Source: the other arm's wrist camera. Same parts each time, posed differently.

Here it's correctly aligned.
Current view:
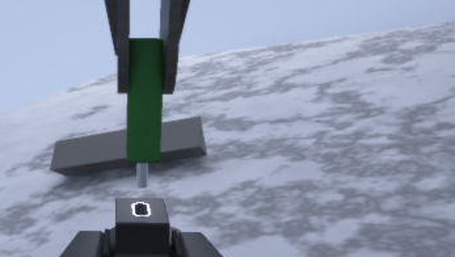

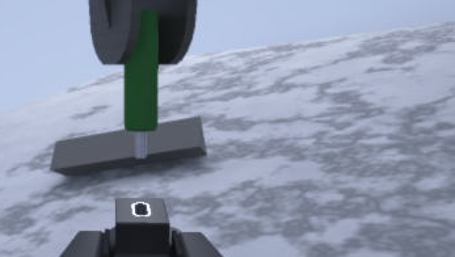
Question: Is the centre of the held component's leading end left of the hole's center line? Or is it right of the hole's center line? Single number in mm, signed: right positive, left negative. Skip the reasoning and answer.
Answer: -0.3
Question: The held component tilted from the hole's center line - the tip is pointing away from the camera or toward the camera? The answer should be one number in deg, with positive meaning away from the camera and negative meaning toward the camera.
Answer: -5
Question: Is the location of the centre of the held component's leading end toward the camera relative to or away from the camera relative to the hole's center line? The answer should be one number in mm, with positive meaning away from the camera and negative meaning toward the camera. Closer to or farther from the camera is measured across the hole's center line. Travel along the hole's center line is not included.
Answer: 5.2
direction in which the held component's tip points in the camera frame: [0.00, 0.95, 0.30]

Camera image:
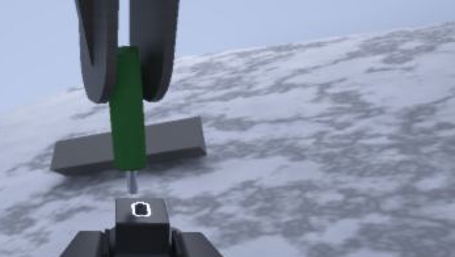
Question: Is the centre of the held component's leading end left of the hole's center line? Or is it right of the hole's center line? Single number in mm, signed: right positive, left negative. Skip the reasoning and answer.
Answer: -2.2
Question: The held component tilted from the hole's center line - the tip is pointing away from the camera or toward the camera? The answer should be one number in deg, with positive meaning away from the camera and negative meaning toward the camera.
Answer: 3
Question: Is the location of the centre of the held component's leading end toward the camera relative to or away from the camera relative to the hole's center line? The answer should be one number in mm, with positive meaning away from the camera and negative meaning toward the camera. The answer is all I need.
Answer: 2.8
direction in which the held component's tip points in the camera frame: [0.07, 0.90, 0.43]

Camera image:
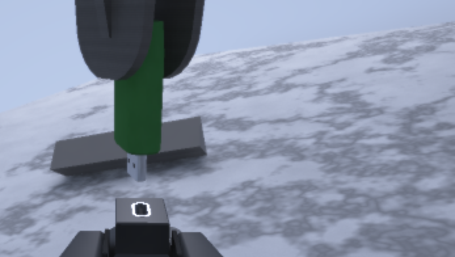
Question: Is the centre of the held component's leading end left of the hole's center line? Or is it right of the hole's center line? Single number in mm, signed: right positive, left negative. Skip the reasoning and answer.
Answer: -1.4
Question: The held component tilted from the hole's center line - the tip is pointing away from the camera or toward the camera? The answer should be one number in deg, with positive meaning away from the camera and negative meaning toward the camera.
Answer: 2
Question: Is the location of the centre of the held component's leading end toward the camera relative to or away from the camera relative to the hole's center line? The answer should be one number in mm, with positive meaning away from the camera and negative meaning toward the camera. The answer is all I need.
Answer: -7.5
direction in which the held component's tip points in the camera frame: [-0.01, 0.91, 0.41]

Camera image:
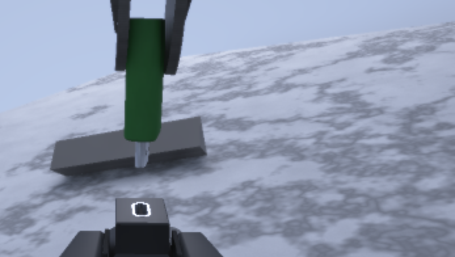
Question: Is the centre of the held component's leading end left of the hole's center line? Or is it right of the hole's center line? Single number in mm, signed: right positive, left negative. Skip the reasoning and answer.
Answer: -0.2
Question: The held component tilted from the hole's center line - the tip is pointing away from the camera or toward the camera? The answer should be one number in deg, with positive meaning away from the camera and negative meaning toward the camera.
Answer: 0
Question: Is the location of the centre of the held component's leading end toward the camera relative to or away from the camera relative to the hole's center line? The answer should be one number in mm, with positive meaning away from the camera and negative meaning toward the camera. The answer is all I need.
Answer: 2.5
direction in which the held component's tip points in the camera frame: [-0.03, 0.92, 0.38]

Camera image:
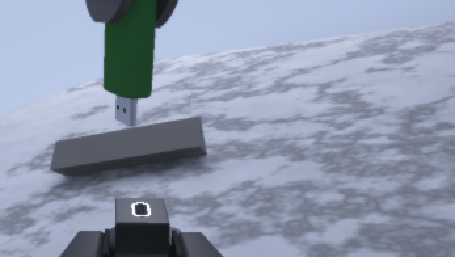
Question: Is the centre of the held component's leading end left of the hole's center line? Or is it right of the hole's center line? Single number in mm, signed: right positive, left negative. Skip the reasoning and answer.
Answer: -4.3
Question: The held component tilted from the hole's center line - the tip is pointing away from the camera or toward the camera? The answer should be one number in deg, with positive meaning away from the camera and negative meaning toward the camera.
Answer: 3
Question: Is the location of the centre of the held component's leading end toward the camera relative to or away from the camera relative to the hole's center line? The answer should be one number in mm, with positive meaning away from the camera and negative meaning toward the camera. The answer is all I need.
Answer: 3.4
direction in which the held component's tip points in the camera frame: [-0.05, 0.91, 0.42]
